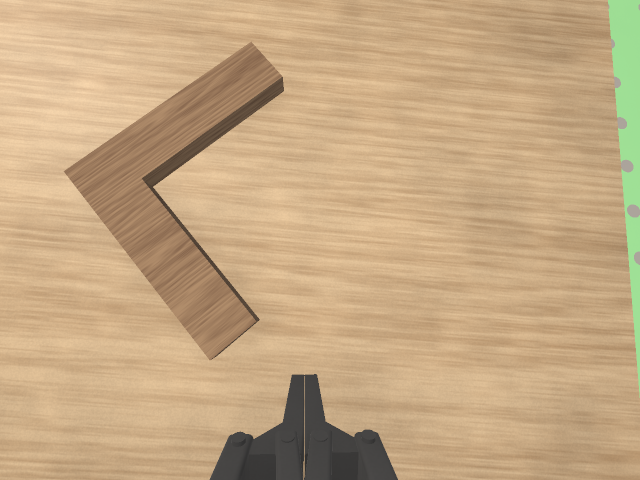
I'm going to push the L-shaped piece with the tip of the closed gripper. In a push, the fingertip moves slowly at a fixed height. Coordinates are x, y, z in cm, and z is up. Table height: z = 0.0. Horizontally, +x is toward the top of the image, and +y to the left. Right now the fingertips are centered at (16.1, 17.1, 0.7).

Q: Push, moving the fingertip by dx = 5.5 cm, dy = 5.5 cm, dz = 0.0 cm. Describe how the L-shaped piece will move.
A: It slides, and turns clockwise by about 10° (seen from above).
